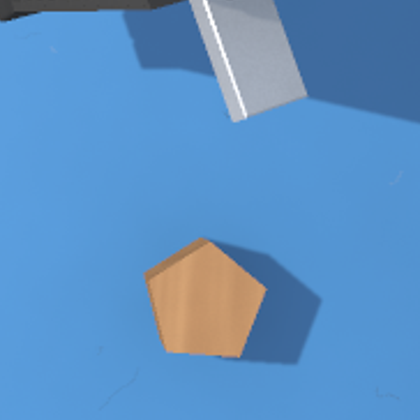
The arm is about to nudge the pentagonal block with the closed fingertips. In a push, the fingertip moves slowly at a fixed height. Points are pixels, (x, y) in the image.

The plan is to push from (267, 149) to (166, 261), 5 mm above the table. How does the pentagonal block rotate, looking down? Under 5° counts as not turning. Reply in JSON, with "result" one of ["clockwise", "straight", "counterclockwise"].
{"result": "counterclockwise"}
